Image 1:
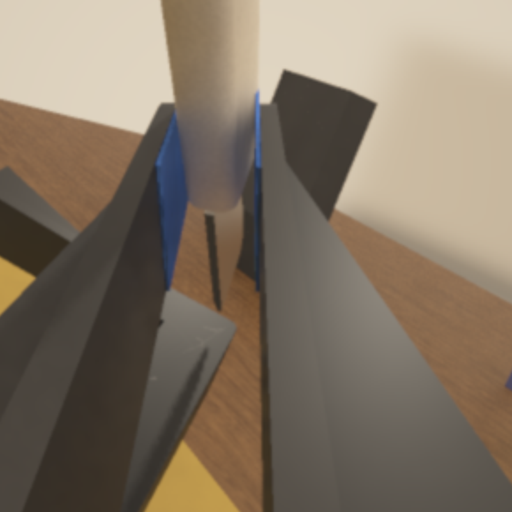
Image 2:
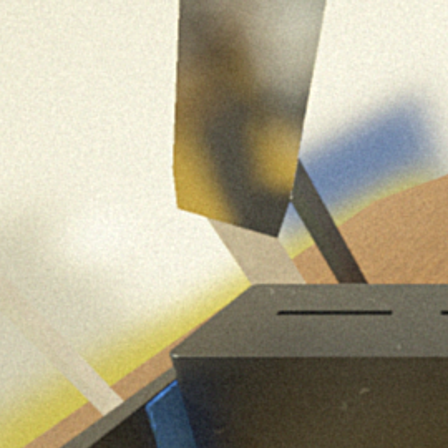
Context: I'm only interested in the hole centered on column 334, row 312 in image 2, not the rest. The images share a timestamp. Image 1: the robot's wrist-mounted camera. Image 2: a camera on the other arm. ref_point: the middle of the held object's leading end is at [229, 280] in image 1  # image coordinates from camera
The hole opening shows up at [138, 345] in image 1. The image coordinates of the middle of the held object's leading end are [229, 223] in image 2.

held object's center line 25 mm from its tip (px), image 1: [226, 233]
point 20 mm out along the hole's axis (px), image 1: [154, 297]
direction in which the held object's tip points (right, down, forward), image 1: [0.00, 0.65, 0.76]
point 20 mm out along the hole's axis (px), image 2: [322, 205]
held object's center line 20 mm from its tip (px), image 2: [240, 122]
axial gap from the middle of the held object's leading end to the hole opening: 14.8 mm
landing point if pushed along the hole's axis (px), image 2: [243, 293]
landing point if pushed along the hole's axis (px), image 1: [215, 313]

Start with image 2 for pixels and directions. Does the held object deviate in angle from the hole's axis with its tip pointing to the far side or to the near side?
far side

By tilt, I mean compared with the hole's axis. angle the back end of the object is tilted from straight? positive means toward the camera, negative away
+16°

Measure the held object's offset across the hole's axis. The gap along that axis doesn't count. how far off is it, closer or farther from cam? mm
farther, 19.8 mm

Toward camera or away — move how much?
19.8 mm toward the camera.

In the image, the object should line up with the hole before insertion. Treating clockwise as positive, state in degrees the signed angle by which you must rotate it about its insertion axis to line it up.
+9°

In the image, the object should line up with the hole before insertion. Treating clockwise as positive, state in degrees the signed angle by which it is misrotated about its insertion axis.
-9°

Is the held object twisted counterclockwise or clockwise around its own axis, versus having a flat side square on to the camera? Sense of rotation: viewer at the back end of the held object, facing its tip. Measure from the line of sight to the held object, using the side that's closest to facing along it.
clockwise

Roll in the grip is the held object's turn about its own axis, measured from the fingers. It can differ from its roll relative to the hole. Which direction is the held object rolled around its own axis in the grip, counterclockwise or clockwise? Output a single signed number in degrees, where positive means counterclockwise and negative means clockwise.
-14

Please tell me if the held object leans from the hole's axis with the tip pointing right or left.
left
